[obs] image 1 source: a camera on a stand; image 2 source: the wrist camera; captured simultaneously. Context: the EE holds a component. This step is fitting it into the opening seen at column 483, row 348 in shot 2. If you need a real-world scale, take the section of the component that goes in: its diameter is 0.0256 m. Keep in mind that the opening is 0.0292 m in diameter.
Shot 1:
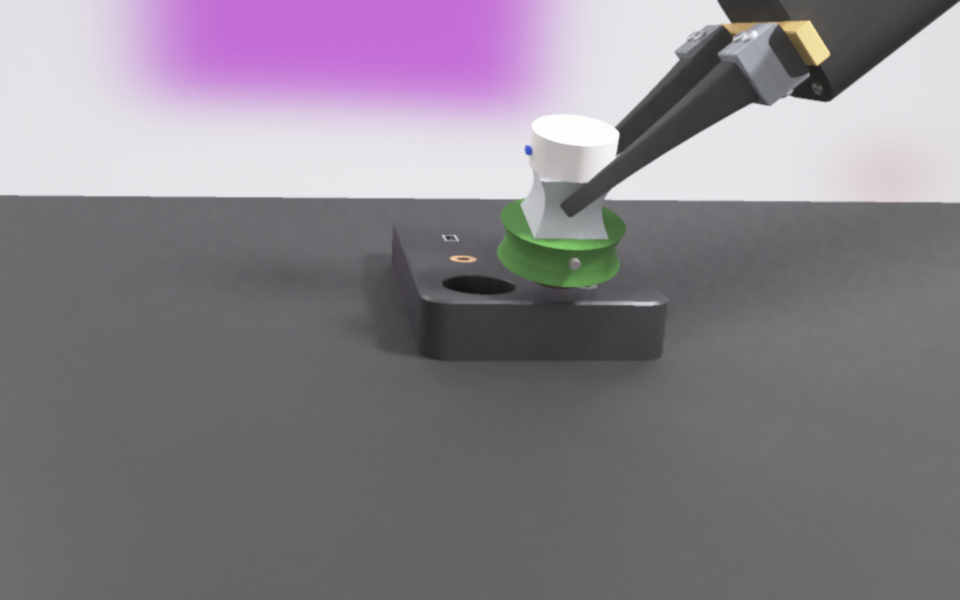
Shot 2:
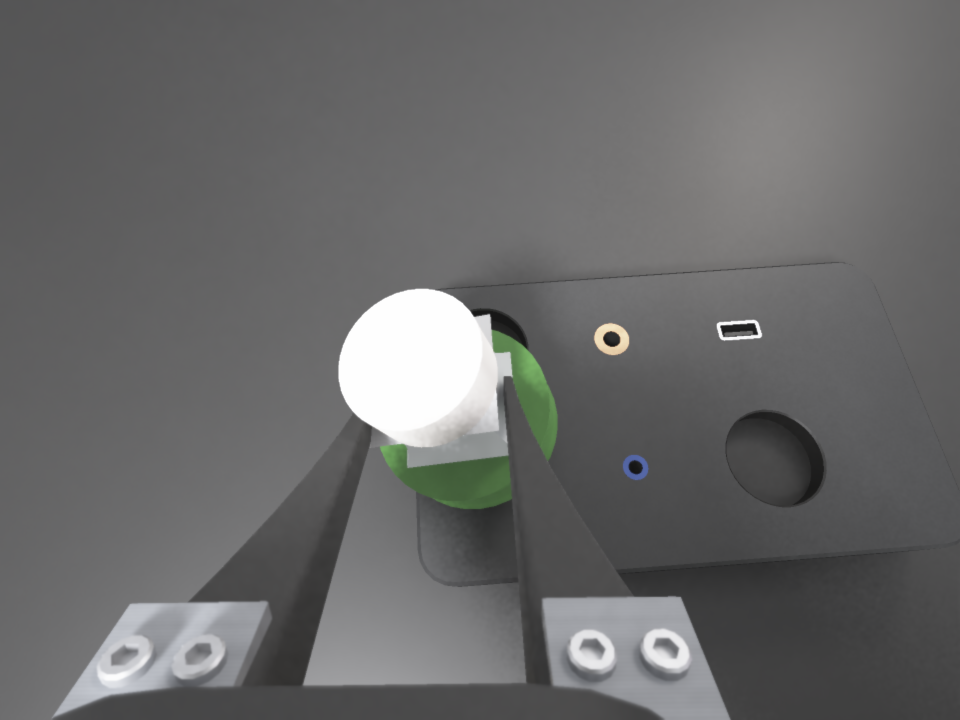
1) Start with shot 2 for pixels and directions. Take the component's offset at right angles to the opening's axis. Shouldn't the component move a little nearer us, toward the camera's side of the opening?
No

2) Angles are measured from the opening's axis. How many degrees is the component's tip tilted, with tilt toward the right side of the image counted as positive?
14°

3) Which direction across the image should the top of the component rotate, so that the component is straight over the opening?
Right

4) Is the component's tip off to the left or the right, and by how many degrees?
The right, 14°

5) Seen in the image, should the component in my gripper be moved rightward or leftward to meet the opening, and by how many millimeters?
Rightward, 0.9 mm

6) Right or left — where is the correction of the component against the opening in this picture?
Right
